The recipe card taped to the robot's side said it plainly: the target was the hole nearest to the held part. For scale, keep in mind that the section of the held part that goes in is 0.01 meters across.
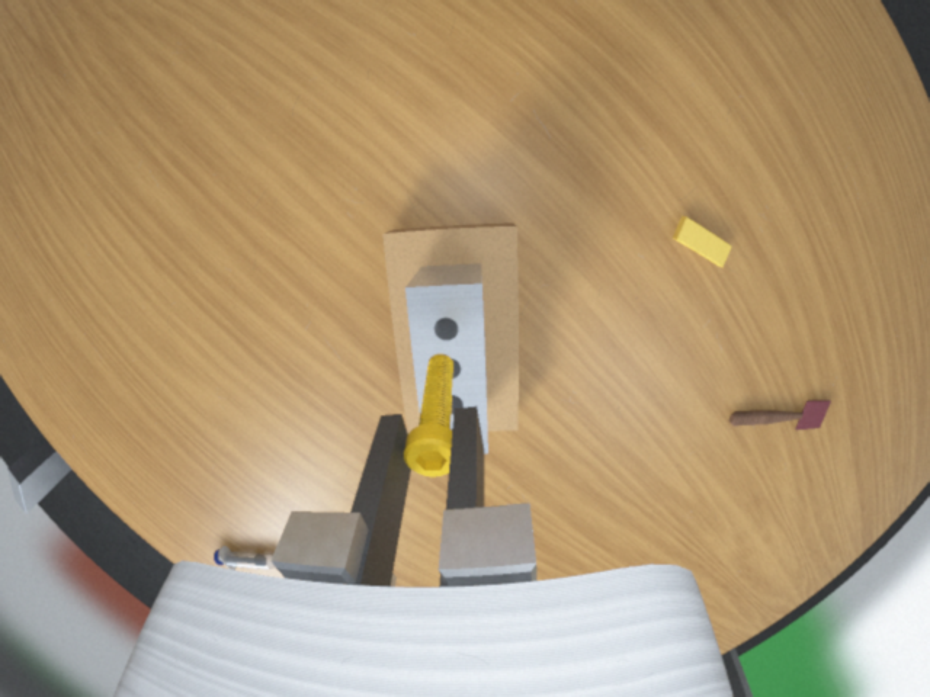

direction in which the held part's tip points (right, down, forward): [0.00, -0.50, 0.87]
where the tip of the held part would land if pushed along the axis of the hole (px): (445, 340)
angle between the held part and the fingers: 2 deg
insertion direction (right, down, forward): [0.03, -0.39, 0.92]
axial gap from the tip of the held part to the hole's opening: 24.1 mm
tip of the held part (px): (440, 363)
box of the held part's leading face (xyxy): [428, 353, 453, 374]
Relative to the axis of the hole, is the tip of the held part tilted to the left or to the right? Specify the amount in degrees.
3 deg left
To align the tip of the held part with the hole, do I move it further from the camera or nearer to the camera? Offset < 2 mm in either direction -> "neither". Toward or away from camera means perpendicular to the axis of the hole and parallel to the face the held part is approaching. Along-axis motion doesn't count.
nearer
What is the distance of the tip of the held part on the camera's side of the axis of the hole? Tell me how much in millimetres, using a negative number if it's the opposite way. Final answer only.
-5.2
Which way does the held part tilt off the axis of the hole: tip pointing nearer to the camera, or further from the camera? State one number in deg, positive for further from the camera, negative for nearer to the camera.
-7
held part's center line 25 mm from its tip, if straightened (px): (433, 396)
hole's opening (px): (446, 329)
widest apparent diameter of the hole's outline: 25 px
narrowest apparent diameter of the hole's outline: 23 px
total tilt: 7 deg
